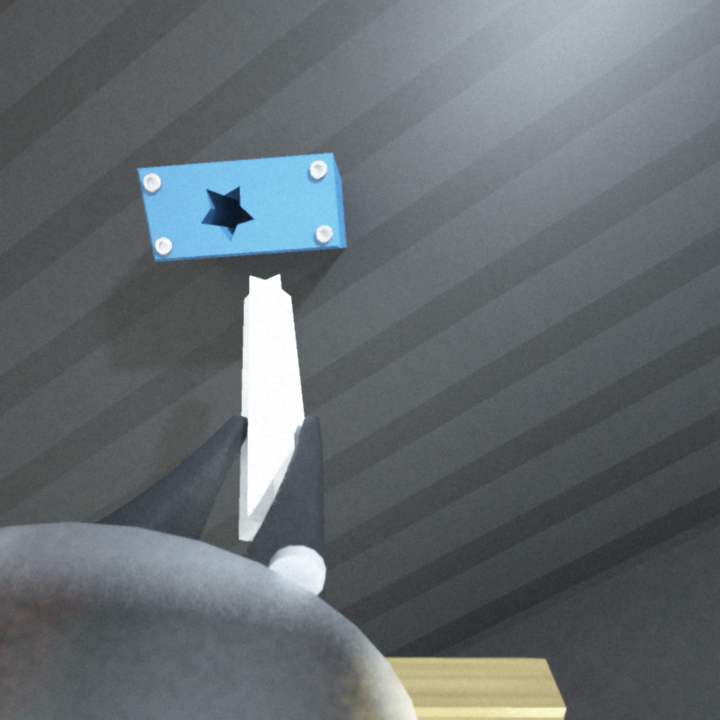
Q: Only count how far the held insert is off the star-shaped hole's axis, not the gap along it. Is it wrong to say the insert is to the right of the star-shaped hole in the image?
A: No
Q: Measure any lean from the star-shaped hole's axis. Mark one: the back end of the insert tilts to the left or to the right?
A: right
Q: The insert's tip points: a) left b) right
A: a
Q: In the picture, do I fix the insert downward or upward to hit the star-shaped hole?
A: Fix it upward in the picture.
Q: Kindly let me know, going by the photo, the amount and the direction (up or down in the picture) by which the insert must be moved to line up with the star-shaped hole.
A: Up, 28 mm
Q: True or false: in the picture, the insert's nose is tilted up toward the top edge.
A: True
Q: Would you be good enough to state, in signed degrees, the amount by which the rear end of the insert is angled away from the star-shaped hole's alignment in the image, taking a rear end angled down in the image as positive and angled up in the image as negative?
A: +28°
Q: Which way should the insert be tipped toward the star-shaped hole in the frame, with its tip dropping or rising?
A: dropping
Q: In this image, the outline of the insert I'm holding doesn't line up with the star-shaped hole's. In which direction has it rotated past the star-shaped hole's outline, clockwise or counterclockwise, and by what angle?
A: Clockwise, 4°.
